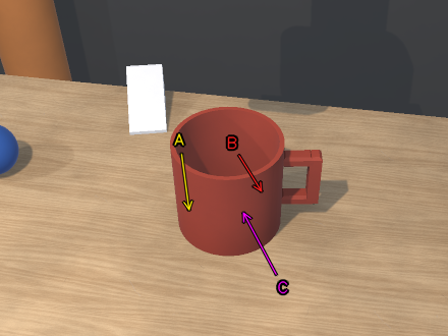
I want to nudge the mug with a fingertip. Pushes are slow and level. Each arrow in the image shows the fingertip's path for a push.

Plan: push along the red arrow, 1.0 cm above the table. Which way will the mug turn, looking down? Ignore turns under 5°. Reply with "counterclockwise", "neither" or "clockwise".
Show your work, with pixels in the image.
The push goes from (239, 155) to (261, 191).
In the image, it goes mostly down.
The center of mass is at (236, 187). Projected to the push's height, it's at (236, 208).
The push's line passes right of the center of mass.
Pushing down, right of the center of mass, turns it clockwise.
Answer: clockwise
